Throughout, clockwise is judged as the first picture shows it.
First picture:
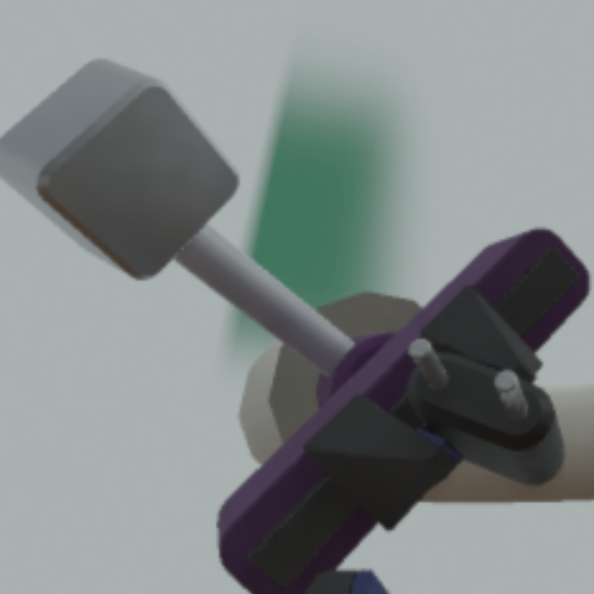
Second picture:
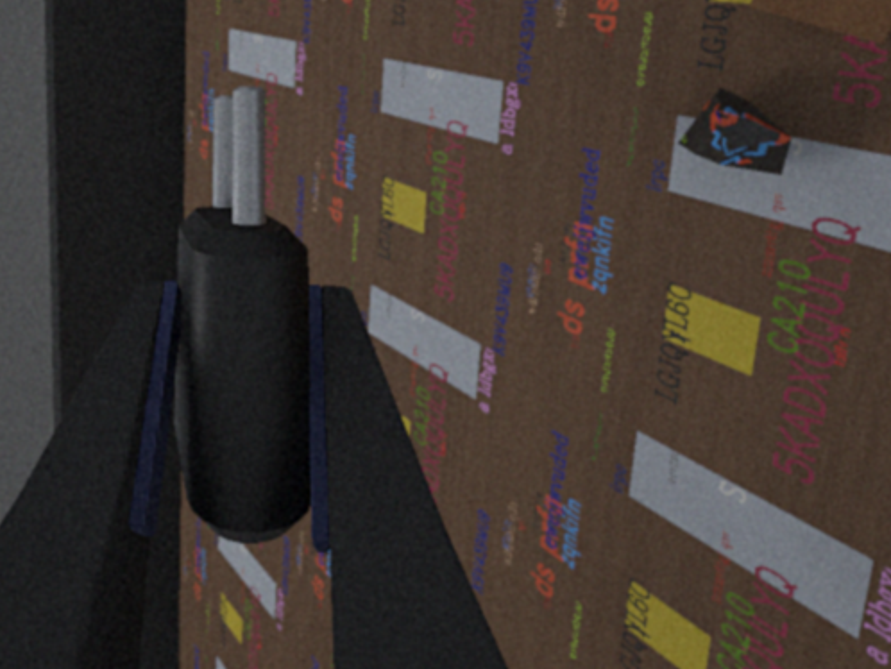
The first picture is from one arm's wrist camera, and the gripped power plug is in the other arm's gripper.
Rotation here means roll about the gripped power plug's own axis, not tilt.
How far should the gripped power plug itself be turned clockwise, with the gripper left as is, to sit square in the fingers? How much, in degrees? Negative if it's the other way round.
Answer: 18
